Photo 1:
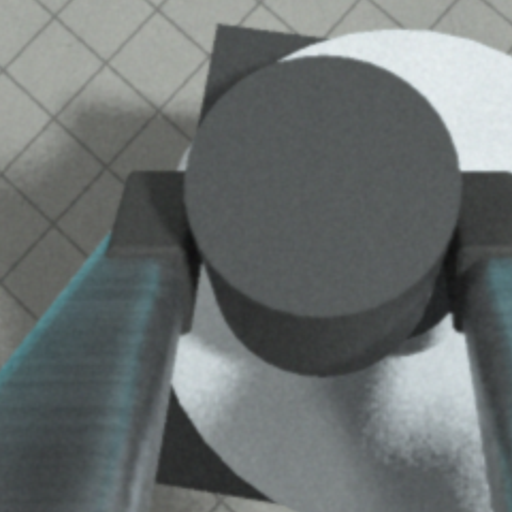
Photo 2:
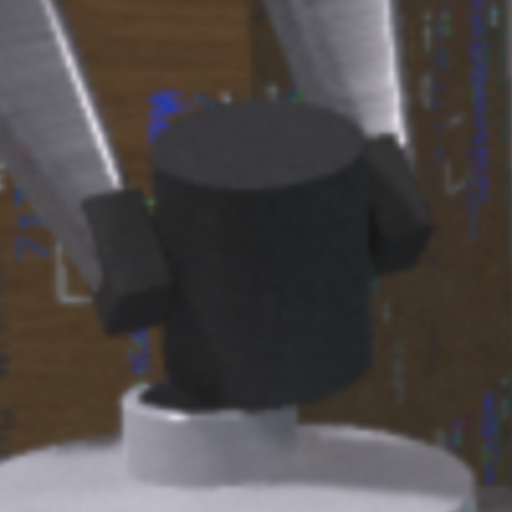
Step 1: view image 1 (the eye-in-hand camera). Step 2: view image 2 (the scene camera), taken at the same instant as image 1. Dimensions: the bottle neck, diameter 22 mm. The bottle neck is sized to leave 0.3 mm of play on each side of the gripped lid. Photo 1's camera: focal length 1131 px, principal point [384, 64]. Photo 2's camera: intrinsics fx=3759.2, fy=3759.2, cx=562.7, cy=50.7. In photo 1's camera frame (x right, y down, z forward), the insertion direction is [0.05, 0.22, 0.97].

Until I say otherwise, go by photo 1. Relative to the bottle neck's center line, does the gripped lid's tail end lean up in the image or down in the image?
up
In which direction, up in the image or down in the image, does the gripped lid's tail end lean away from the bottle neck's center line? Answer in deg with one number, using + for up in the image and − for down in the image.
13
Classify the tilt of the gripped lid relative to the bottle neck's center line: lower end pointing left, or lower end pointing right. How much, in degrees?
5° left
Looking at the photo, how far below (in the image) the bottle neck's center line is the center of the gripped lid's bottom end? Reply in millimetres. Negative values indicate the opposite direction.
0.1
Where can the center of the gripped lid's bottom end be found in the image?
[323, 264]
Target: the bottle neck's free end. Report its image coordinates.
[392, 265]
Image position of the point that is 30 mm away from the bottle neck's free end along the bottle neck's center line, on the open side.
[380, 250]
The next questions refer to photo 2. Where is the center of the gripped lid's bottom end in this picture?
[268, 360]
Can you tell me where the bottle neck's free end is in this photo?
[208, 393]
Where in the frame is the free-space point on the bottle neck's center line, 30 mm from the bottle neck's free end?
[199, 160]
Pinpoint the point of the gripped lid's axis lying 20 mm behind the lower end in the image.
[261, 218]
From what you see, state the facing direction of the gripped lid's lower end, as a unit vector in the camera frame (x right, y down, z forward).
[0.02, 0.92, 0.39]
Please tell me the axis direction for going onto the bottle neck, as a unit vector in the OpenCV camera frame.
[0.03, 0.99, 0.15]
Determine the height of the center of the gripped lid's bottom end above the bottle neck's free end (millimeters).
3.2
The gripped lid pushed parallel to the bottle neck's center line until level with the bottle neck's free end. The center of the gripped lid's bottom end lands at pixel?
[269, 385]
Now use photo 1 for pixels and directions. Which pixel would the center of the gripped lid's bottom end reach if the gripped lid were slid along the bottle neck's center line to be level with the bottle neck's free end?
[325, 266]
